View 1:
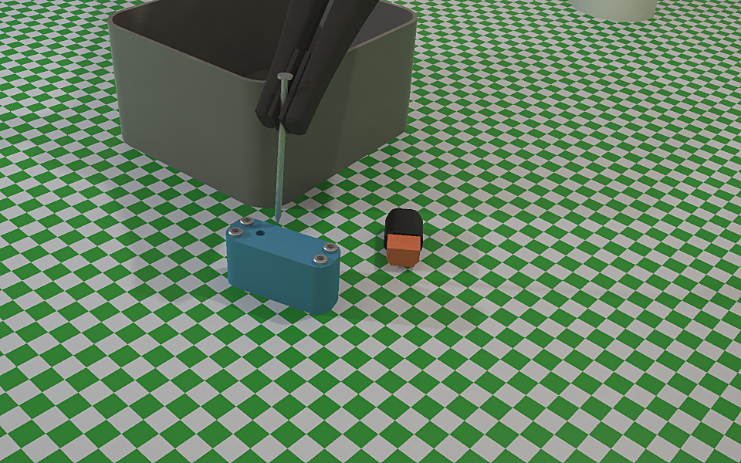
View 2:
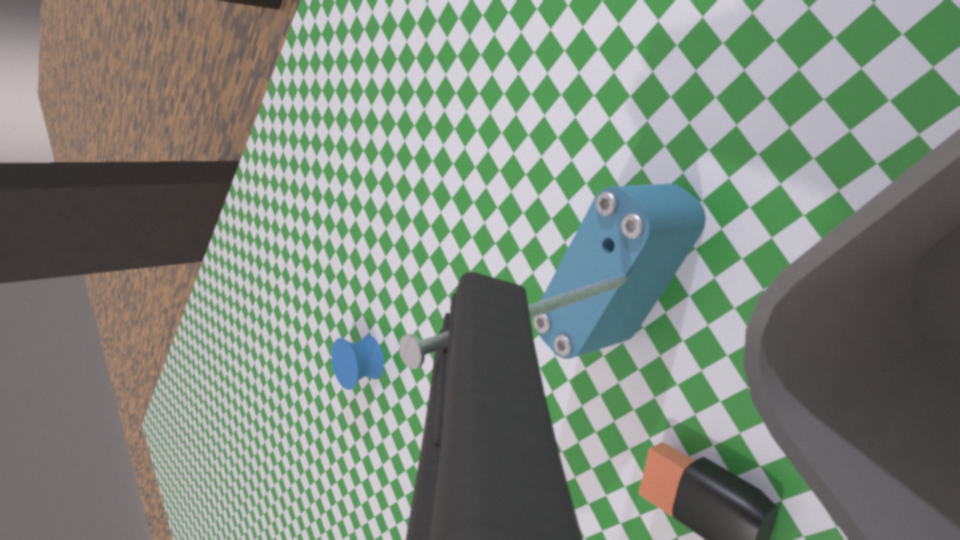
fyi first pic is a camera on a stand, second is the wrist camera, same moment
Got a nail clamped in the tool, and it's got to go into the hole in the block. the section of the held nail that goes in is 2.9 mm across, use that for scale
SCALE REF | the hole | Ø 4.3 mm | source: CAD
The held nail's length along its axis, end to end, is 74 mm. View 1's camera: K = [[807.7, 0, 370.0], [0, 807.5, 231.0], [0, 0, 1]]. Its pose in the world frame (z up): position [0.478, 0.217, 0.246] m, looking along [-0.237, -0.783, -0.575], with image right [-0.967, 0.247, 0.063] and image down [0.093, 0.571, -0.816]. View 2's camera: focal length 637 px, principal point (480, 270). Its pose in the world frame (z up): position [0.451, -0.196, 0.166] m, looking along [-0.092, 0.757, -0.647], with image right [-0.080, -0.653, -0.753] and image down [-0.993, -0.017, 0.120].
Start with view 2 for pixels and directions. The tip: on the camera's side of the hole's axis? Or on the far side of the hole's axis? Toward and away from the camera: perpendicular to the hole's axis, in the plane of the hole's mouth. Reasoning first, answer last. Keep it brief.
View 2: tip at (627, 278), hole at (608, 245)
View 1: tip at (277, 224), hole at (260, 233)
Let g be the gap along the axis, d the offset away from view 2's camera, and s the offset downward in view 2
s ≈ 9.6 mm
In view 2 it looks -3.5 mm out along the axis: 0.62 g + 0.79 d - 0.03 s = -3.5
In view 1 it looks 4.0 mm out along the axis: 0.81 g - 0.56 d + 0.16 s = 4.0
Solving: g = 0.1 mm, d = -4.2 mm
So: Camera's side

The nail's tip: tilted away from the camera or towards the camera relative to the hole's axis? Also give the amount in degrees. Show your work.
If it were straight, the nail would be seen about 37° from end-on
It's seen about 35° from end-on
Its tail end leans 37 - 35 = 2° towards the camera, so its tip points away from the camera
So: 2° away

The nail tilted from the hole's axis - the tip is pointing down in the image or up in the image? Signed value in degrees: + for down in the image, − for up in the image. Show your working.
Tip at (627, 278)
50 mm back along its center line: (497, 322)
If it were straight, that would be at (486, 308)
The difference has a component of 15.2 px down in the image
At about 4.69 px/mm, that's 15.2 / 4.69 = 3.2 mm
Its tail end leans asin(3.2 / 50) = 4° that way, so its tip points up in the image
So: -4

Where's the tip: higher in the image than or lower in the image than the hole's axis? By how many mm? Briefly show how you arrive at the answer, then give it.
Tip at (627, 278), hole at (608, 245)
Gap along the axis ≈ 0.2 mm
Pushed straight in, it lands at (627, 278)
Its miss has a component of 35.9 px down in the image
Scale that way ≈ 3.73 px/mm
Offset = 35.9 / 3.73 = 9.6 mm
So: 9.6 mm lower
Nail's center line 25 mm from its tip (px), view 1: (279, 177)
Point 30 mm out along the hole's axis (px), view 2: (530, 257)
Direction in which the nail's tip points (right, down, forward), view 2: [0.71, -0.18, 0.68]
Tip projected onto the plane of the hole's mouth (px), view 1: (277, 224)
